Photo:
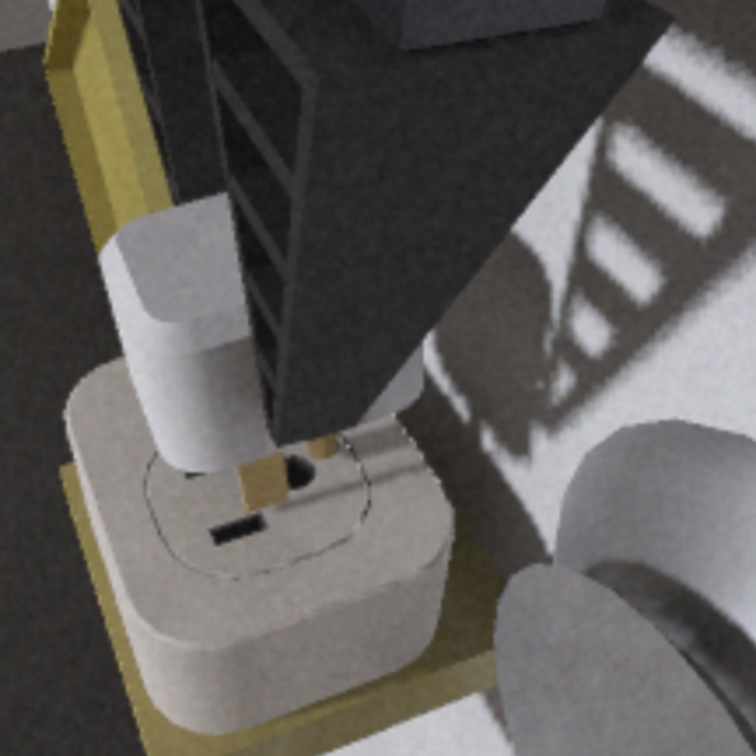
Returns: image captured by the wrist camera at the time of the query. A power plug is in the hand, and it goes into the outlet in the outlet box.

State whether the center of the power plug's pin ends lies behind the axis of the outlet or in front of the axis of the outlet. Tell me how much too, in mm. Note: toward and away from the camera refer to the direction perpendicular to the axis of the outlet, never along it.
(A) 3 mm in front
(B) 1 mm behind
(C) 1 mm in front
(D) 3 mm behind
D

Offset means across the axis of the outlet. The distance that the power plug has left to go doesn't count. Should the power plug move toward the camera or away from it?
toward
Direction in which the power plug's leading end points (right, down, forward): [0.11, 0.74, 0.66]
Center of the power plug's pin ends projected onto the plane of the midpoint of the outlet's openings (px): (286, 467)

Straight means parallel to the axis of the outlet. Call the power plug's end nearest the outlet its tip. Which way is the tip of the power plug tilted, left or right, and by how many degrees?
Right, 5 degrees

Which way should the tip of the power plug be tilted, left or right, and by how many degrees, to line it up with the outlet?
Left, 5 degrees

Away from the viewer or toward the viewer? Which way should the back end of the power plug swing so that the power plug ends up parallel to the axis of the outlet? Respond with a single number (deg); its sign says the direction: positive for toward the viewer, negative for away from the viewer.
4
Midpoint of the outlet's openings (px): (256, 484)
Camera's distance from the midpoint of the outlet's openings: 14.5 cm

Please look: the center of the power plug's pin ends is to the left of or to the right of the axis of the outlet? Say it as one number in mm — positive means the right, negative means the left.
4
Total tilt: 6 degrees
